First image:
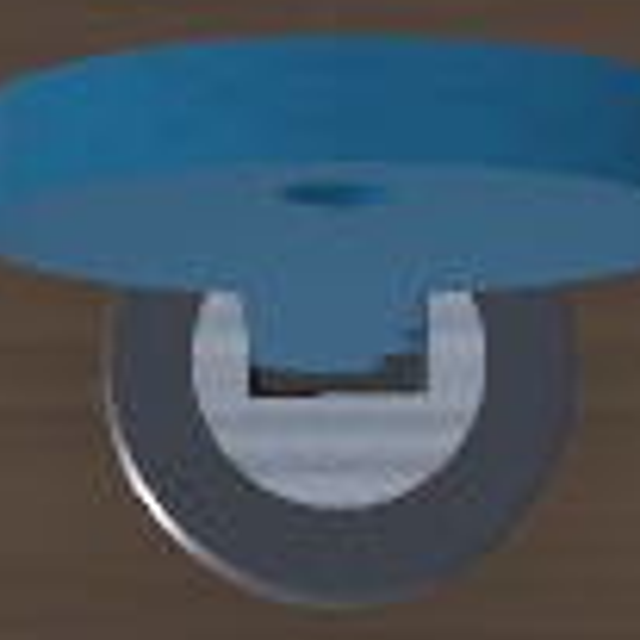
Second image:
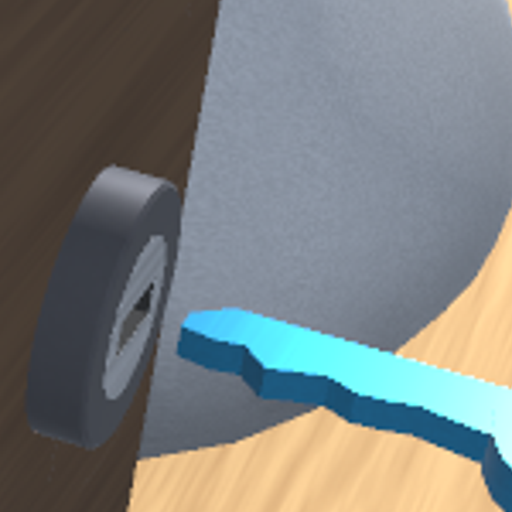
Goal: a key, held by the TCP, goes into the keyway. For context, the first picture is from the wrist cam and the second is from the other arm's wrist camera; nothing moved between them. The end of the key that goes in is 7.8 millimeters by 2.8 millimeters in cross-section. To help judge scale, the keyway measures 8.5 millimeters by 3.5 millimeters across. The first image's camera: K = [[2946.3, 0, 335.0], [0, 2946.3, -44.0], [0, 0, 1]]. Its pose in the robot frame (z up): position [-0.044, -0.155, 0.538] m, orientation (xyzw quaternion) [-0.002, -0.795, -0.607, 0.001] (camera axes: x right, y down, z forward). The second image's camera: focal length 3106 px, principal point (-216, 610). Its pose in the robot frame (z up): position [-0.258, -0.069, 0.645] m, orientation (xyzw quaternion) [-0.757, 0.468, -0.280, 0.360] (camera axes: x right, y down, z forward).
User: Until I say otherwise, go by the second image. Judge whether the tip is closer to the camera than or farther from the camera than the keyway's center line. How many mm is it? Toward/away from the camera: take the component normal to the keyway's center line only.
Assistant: 0.1 mm farther
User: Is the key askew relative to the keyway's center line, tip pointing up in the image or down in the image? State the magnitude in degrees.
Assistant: 0 degrees
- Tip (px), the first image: (340, 343)
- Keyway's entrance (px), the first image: (339, 359)
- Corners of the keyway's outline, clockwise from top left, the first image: (249, 323), (428, 322), (429, 395), (248, 396)
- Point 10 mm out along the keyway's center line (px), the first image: (339, 329)
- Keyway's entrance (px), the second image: (135, 317)
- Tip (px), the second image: (182, 333)
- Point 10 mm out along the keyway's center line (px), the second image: (253, 352)
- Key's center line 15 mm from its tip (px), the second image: (362, 387)
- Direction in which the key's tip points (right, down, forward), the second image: [-0.91, -0.31, 0.28]
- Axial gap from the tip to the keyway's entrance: 4.1 mm
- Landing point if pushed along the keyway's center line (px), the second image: (134, 319)
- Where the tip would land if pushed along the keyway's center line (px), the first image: (340, 355)
